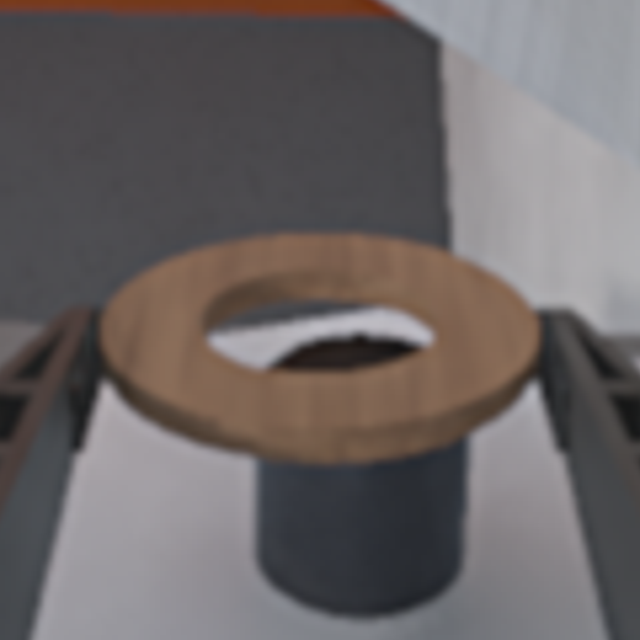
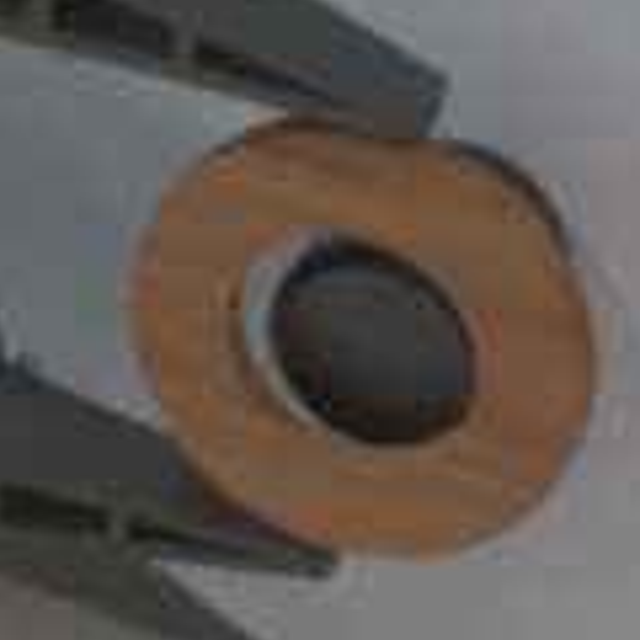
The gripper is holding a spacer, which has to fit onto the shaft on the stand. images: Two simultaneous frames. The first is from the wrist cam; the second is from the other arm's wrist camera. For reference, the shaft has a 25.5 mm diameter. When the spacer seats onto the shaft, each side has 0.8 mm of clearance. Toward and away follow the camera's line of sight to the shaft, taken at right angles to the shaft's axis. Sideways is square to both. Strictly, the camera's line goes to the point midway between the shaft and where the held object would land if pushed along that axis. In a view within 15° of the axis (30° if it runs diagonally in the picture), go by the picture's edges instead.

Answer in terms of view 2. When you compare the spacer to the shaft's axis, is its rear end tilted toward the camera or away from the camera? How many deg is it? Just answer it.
1° toward

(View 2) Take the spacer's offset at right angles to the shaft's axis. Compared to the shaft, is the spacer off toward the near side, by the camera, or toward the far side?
Toward the near side, 4.8 mm.

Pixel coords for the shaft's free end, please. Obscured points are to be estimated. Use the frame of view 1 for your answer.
x=364, y=373

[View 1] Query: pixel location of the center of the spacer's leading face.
x=320, y=350

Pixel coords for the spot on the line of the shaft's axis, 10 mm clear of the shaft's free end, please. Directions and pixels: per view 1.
x=367, y=294

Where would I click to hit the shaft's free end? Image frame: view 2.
x=372, y=361

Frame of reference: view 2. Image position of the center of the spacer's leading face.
x=365, y=334

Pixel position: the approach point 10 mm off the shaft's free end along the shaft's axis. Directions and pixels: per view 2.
x=335, y=412

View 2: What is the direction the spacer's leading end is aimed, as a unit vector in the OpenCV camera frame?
[0.48, -0.62, 0.63]

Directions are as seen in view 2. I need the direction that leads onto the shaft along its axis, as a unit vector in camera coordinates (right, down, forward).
[0.48, -0.63, 0.61]

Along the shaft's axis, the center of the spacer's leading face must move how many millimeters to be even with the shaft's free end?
3.1 mm

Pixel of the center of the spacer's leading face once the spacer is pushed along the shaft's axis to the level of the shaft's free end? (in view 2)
x=376, y=318

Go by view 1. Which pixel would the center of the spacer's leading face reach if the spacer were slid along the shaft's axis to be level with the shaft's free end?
x=319, y=374

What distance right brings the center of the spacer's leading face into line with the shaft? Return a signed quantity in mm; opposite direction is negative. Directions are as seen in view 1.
+5.2

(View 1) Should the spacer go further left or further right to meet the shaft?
right

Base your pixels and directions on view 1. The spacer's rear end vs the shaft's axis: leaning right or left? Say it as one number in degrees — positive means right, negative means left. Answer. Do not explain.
-1

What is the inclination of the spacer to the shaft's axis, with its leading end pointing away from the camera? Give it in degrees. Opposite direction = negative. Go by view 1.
0
